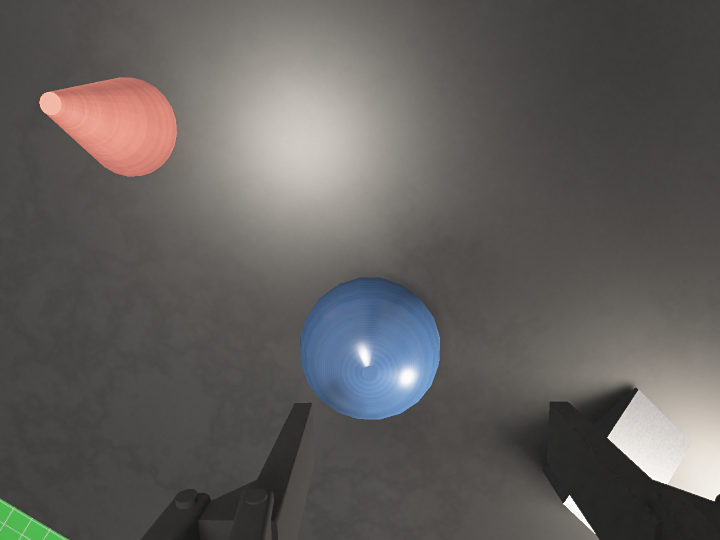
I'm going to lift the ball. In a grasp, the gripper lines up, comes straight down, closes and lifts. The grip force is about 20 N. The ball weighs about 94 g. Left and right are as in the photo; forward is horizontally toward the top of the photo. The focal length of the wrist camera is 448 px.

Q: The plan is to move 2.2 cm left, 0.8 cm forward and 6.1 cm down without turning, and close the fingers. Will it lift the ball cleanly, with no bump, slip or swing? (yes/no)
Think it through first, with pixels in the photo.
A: Open fingertips: (283, 349) and (449, 348)
Their height above the table: 4.2 cm
Way in: clear.
The fingers overlap it by 2.5 cm from their tips.
Width at the pads: 6.3 cm
Once gripped, the pads press on it about 10° from head-on.
Weight: about 94 g
Center of mass: (369, 346), 0.2 cm horizontally from the middle of where it's gripped
The pads can hold that.
Answer: yes
